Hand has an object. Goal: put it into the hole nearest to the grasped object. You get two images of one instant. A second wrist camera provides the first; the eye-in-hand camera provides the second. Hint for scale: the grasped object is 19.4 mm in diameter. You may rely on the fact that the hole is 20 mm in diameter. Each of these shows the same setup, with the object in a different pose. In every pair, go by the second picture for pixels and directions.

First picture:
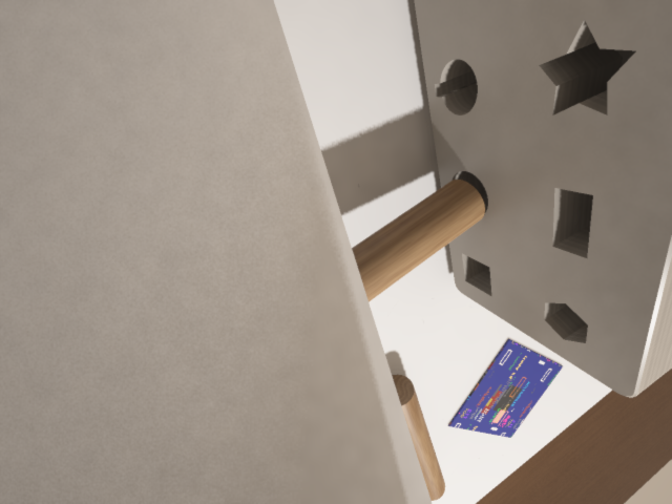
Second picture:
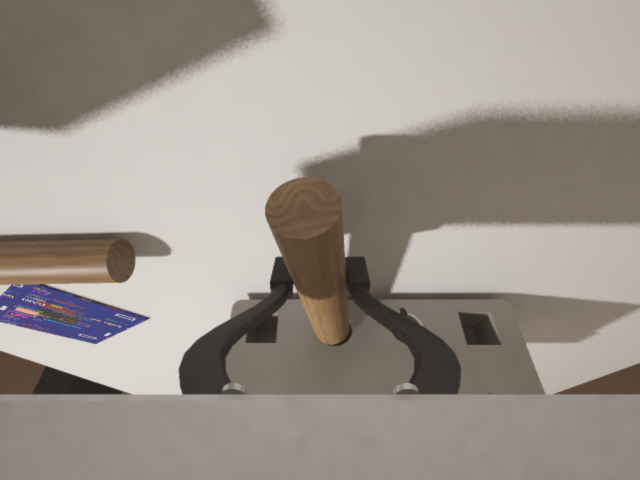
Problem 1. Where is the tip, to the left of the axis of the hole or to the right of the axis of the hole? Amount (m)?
0.0018 m left

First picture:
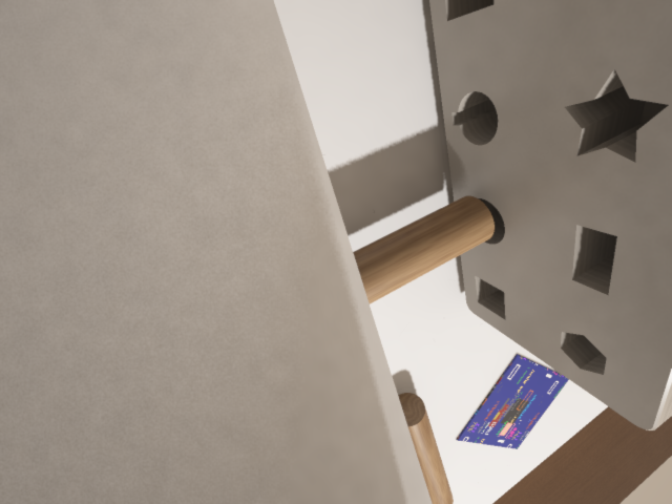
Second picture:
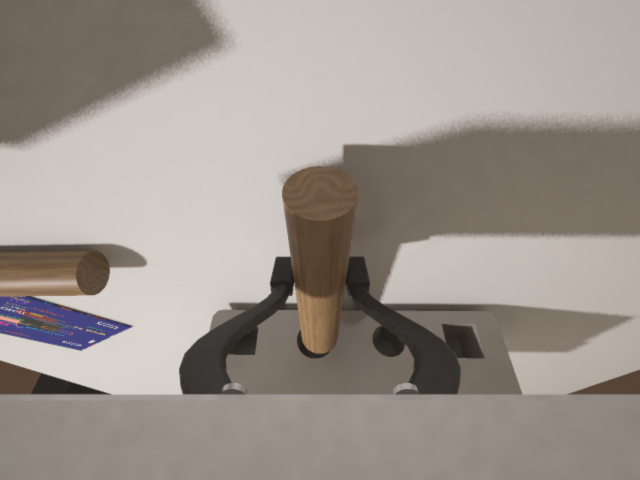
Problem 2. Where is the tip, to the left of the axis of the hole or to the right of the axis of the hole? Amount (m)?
0.0026 m right
